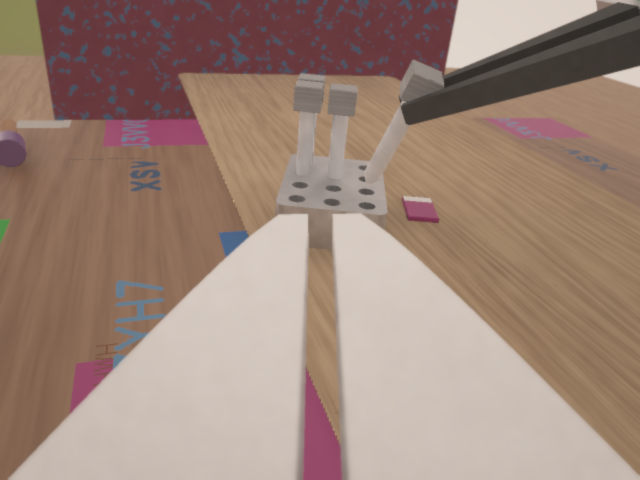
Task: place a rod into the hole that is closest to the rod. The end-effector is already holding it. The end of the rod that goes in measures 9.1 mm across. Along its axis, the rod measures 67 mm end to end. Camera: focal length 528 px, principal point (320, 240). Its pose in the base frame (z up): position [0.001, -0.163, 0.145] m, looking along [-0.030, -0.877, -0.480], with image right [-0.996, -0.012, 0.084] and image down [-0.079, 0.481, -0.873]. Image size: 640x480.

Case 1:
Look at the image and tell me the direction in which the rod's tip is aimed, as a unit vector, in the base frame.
[0.28, -0.22, -0.93]

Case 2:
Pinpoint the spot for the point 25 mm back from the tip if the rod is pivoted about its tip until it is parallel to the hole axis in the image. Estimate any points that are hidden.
(374, 138)

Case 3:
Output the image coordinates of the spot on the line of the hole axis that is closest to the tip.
(370, 183)

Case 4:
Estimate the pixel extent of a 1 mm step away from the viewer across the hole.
0.8

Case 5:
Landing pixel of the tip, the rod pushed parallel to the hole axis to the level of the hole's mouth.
(364, 205)

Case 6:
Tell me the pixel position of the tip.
(367, 182)

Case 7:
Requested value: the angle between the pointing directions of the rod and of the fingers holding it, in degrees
48

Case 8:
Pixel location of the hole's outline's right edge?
(375, 207)

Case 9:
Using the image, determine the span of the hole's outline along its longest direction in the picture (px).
17

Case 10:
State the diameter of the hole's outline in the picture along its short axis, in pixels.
7

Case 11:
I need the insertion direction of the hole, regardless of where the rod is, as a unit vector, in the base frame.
[0.00, 0.00, -1.00]

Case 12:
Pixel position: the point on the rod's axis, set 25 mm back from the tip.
(388, 145)

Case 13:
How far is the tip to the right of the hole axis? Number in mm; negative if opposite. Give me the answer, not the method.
-1.2

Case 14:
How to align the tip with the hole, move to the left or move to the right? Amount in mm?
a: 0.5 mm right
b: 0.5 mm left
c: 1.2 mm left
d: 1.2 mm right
d

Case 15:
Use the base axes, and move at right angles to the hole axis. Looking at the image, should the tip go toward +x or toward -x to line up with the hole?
-x

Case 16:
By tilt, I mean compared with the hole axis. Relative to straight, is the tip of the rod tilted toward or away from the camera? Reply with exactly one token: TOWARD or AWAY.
AWAY

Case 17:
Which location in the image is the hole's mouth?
(367, 205)
